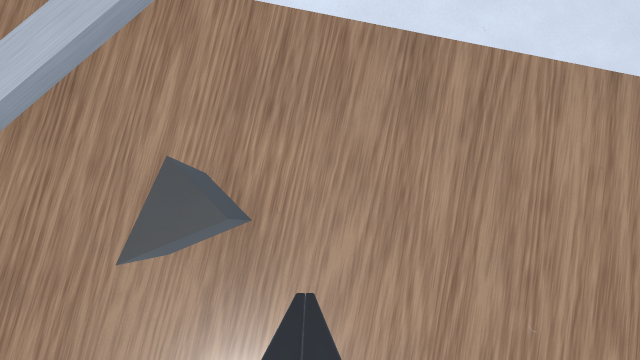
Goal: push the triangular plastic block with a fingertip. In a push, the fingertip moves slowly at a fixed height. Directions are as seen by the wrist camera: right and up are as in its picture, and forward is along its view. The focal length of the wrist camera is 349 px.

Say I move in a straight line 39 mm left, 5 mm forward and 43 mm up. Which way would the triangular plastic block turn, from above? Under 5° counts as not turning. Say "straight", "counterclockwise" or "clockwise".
counterclockwise
